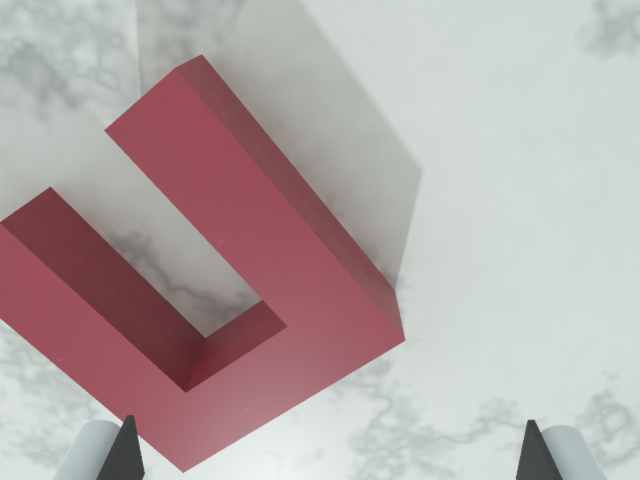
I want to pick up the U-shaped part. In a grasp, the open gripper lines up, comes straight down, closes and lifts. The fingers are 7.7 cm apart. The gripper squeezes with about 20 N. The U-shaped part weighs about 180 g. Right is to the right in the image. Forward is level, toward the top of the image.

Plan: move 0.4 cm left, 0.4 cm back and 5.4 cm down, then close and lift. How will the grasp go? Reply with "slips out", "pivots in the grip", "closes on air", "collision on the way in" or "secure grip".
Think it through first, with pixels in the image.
Open fingertips: [185, 314] and [446, 316]
Their height above the table: 3.5 cm
Way in: clear.
Between the pads: nothing. They close 0.4 cm short of it.
Answer: closes on air

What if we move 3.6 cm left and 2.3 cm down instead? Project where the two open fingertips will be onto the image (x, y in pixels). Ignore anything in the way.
[25, 369] and [341, 372]

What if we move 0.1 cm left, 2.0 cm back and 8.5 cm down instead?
[221, 305] and [435, 307]

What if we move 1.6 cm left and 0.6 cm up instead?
[46, 467] and [445, 473]

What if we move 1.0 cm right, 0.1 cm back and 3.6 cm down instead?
[222, 343] and [515, 346]

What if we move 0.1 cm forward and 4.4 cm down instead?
[190, 320] and [470, 322]

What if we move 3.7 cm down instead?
[184, 337] and [476, 340]
